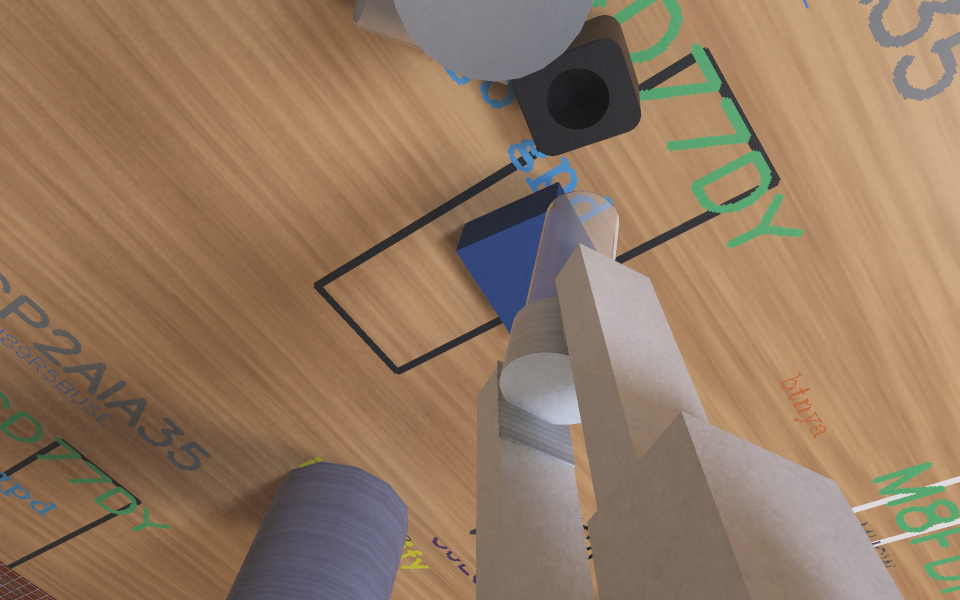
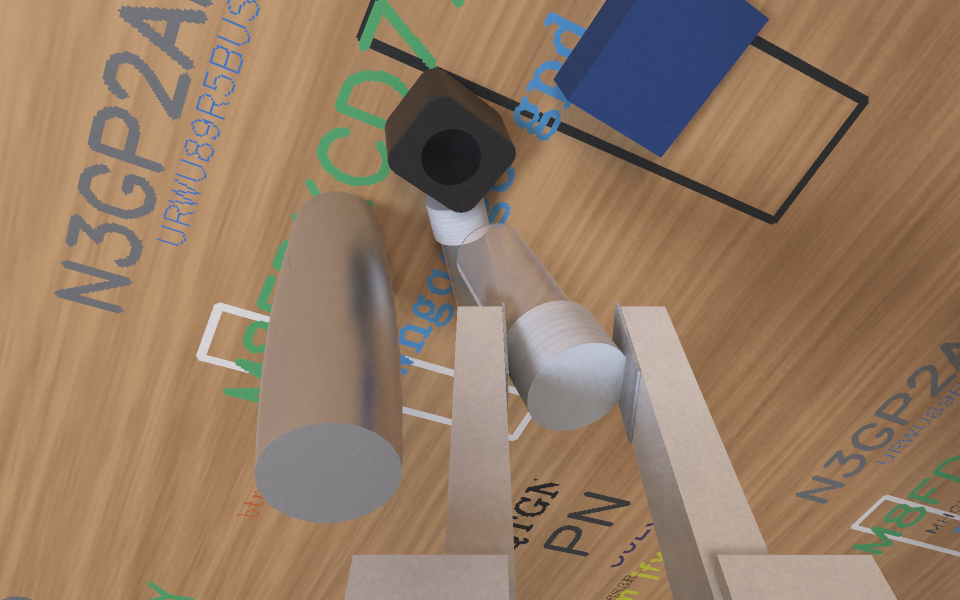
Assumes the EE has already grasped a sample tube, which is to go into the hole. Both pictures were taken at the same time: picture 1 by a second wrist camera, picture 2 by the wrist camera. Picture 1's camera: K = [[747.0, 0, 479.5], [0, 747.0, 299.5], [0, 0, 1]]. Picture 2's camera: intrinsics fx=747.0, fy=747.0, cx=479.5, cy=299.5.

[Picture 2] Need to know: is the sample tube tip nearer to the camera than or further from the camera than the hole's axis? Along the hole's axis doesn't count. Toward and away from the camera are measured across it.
Nearer

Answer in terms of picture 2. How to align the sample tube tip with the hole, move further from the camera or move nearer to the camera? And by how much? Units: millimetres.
5 mm further

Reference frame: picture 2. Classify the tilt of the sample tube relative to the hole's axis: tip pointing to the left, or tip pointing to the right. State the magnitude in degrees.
10° left

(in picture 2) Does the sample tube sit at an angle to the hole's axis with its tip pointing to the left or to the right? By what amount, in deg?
10° left

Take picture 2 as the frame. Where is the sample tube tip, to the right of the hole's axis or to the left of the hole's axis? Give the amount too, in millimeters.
3 mm right
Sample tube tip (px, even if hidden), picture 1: (582, 218)
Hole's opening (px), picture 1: (577, 99)
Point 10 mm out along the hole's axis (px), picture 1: (576, 111)
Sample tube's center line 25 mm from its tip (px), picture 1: (570, 289)
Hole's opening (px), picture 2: (451, 157)
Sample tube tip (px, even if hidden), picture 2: (489, 253)
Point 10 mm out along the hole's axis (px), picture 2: (454, 171)
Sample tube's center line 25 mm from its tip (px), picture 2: (526, 308)
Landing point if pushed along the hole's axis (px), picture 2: (457, 141)
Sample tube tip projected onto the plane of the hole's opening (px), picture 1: (588, 113)

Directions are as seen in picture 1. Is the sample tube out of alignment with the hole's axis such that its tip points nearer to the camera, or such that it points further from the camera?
Nearer

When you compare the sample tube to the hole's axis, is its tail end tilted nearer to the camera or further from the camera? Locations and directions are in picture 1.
Further

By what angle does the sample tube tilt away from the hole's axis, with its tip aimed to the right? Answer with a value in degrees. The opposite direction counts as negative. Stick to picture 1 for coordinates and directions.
3

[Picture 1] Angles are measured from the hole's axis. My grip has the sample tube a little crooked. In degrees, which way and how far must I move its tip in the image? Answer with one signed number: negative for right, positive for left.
3°
